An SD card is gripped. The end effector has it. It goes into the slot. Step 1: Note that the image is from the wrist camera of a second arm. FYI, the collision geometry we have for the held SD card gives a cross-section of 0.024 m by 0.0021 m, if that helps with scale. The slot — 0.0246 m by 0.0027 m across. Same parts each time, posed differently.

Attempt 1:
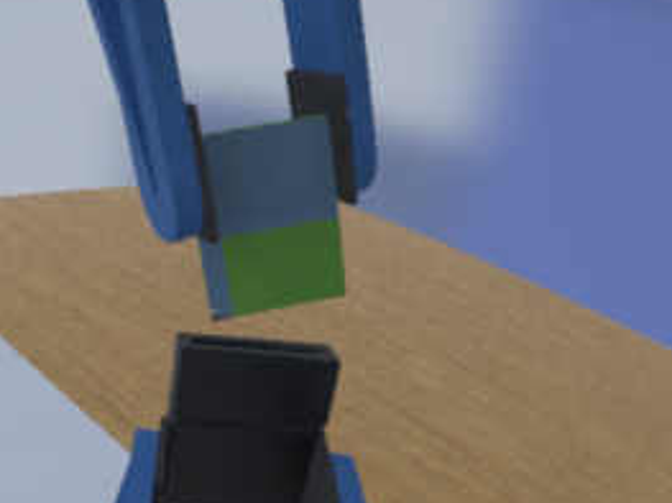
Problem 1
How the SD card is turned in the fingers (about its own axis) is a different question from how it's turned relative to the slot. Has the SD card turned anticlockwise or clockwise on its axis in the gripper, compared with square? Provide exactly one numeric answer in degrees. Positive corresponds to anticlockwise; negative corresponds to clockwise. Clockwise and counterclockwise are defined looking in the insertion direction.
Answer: -15
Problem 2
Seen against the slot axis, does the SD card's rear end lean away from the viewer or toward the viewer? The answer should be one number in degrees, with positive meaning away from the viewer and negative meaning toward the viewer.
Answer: -9
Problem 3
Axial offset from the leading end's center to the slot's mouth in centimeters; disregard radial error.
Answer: 1.04 cm

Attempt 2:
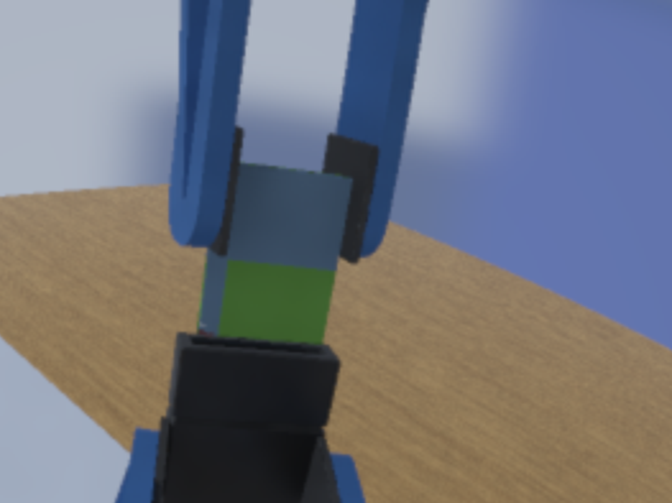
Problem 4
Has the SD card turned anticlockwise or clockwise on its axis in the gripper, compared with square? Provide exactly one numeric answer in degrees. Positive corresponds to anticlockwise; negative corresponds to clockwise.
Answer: -11
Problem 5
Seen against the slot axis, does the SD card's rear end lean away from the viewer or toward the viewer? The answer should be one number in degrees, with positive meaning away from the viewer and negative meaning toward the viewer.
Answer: 0
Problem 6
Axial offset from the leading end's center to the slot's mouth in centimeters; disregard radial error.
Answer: 0.16 cm

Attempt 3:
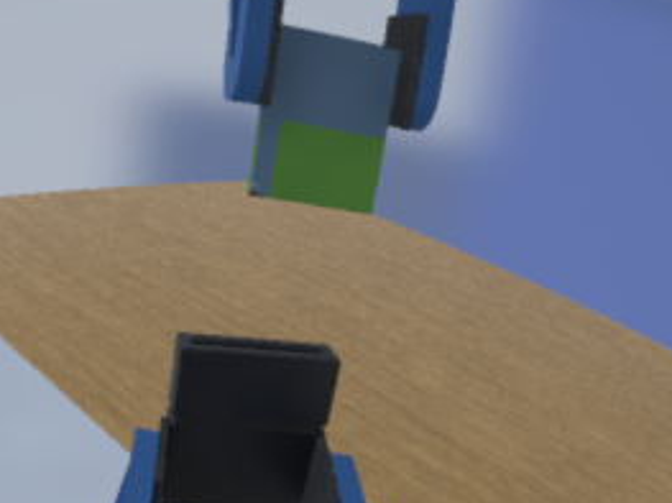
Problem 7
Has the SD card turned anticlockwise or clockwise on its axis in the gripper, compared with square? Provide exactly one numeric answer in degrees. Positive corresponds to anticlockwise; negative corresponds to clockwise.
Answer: 0
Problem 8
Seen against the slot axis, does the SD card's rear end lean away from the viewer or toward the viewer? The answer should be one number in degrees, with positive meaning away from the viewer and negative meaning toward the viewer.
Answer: 2
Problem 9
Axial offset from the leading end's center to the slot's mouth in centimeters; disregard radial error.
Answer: 2.68 cm

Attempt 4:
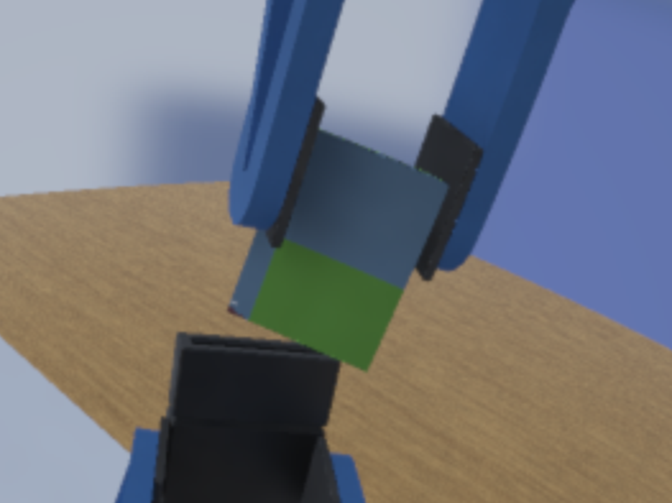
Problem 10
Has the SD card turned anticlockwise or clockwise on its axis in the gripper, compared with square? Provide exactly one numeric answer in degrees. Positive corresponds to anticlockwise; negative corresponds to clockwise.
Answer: -24
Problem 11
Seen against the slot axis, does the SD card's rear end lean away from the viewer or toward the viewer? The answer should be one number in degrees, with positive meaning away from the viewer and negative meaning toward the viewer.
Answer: -2
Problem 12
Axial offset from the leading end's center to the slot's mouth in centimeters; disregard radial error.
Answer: 0.95 cm

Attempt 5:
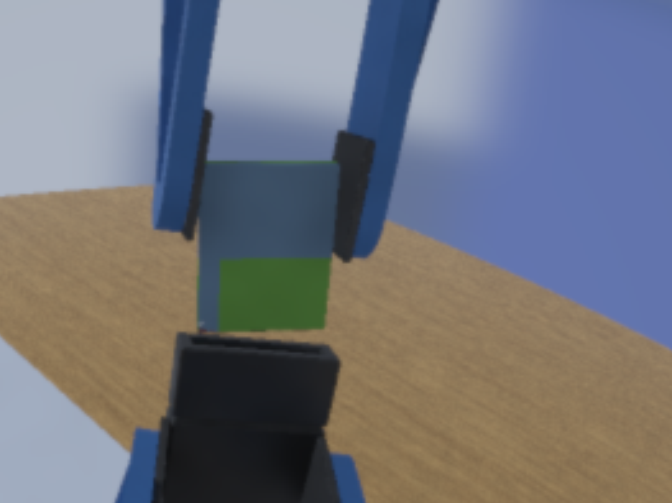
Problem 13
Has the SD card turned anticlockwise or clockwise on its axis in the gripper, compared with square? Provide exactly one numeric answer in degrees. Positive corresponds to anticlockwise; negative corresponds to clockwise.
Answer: 1
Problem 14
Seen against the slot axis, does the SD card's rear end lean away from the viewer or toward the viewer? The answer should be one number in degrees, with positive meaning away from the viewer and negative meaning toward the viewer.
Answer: -8
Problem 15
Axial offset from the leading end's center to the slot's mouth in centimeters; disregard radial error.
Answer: 0.32 cm

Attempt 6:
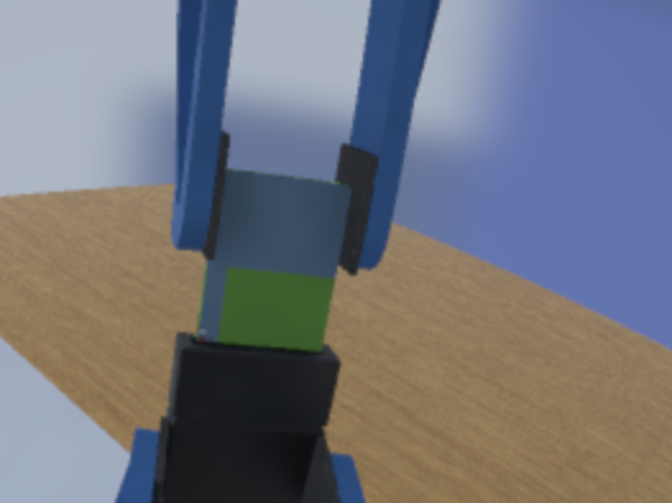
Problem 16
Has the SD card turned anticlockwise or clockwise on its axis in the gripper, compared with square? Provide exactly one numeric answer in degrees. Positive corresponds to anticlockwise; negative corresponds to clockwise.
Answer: 0
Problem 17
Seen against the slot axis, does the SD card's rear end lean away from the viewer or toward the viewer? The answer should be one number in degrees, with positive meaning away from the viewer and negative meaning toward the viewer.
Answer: 0
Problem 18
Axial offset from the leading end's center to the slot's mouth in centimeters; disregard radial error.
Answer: 0.02 cm
